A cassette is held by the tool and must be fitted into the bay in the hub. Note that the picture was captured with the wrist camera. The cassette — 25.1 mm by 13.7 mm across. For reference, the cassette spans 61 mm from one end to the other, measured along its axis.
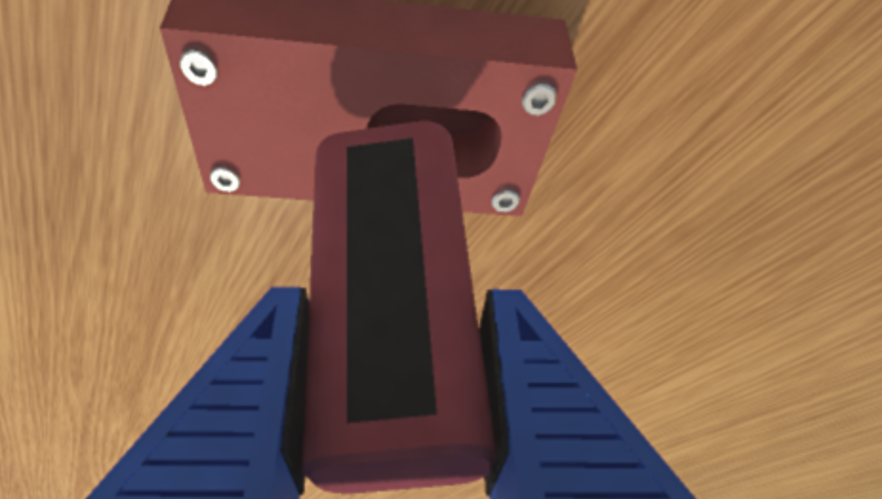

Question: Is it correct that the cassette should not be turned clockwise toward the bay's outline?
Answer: No
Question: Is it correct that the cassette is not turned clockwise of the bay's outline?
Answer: Yes
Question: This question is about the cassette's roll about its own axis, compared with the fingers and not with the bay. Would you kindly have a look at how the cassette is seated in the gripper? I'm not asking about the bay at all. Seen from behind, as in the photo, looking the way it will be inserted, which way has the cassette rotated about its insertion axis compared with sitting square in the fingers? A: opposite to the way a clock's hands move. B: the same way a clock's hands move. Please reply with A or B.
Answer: A
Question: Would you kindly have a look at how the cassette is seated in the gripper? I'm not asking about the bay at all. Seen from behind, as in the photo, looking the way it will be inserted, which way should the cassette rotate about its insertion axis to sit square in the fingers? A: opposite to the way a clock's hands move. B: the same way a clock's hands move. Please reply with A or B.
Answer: B
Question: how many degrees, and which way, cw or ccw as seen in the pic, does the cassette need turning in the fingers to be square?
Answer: 7.9° cw
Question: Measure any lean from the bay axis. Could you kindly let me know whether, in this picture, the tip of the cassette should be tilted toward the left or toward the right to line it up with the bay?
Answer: The tip should be tilted toward the right.
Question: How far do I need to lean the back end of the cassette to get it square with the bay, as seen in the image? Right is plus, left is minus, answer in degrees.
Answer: -3.0°
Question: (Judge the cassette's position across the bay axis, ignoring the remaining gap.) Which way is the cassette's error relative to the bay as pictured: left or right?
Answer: Left
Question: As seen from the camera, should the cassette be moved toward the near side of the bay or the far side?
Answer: far
